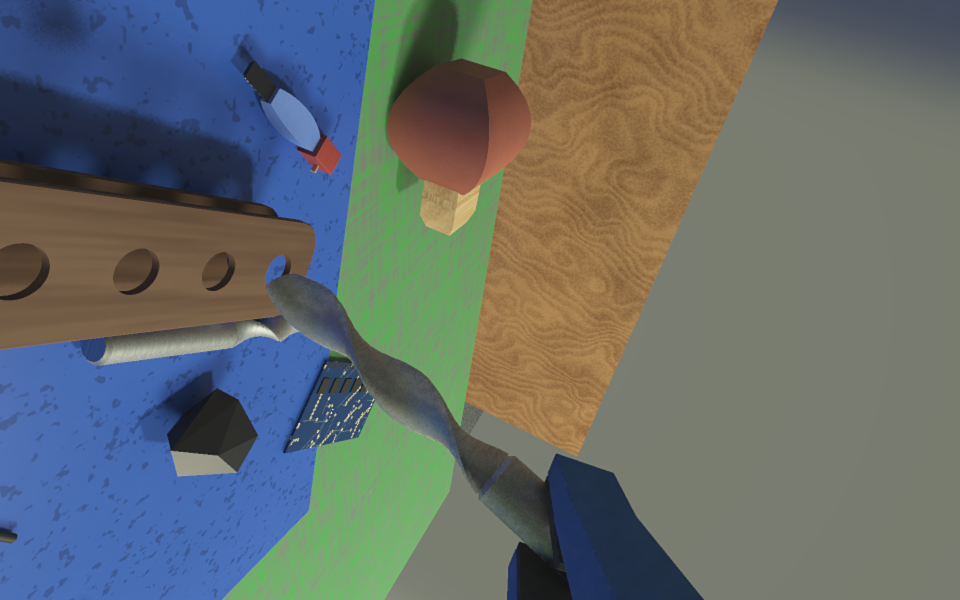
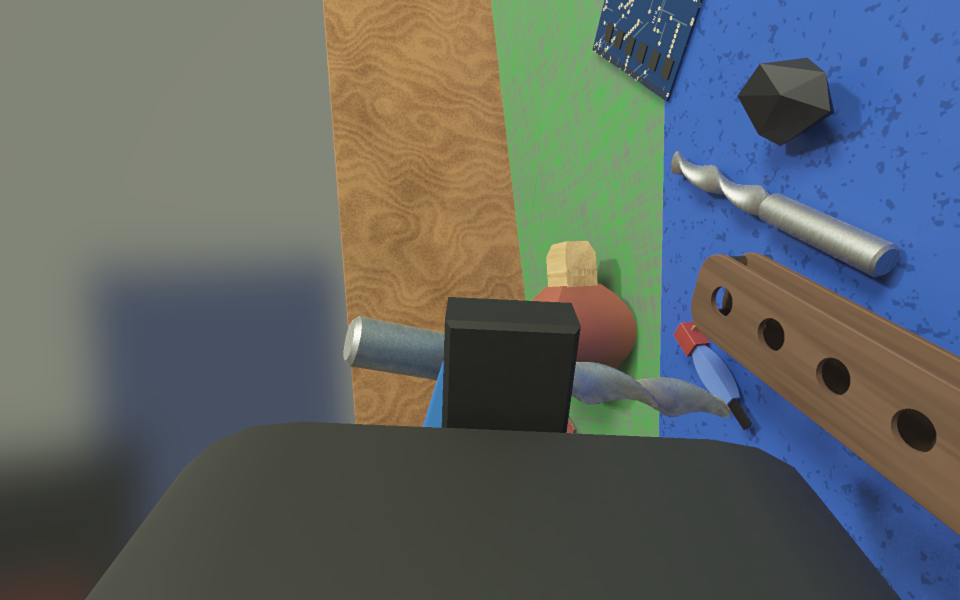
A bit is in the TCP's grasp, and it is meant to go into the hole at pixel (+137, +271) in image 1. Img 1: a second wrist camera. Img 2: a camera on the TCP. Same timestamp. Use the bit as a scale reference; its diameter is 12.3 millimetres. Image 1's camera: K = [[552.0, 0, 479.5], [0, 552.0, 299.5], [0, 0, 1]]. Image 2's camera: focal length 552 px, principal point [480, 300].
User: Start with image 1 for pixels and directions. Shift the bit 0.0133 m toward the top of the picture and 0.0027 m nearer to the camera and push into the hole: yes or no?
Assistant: No. That move goes the wrong way. Swing the bit's rear end 15.5° toward the top of the picture and 7.0° nearer to the camera, pivoting on its leading end. Move the bit 0.0133 m toward the bottom of the picture and 0.0027 m nearer to the camera. Then guide it straight in.
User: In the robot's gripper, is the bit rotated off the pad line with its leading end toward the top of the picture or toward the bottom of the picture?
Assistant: Up
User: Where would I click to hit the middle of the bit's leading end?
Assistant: [283, 282]
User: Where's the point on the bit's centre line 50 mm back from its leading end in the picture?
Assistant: [435, 421]
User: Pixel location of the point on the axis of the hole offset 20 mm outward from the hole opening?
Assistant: [197, 302]
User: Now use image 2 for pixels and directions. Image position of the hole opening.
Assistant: [832, 376]
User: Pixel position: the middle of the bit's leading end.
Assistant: [717, 405]
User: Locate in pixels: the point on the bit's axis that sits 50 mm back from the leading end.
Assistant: [592, 383]
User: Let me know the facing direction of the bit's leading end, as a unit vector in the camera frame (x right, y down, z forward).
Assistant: [0.90, 0.21, 0.39]
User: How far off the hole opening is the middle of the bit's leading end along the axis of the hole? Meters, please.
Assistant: 0.0364 m
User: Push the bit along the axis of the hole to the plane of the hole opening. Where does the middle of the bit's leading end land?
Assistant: [803, 393]
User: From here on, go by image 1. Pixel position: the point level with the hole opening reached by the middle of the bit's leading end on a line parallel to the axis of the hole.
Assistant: [172, 230]
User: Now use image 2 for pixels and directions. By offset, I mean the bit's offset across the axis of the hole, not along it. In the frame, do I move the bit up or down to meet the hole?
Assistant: up
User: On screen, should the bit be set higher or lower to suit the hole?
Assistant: higher
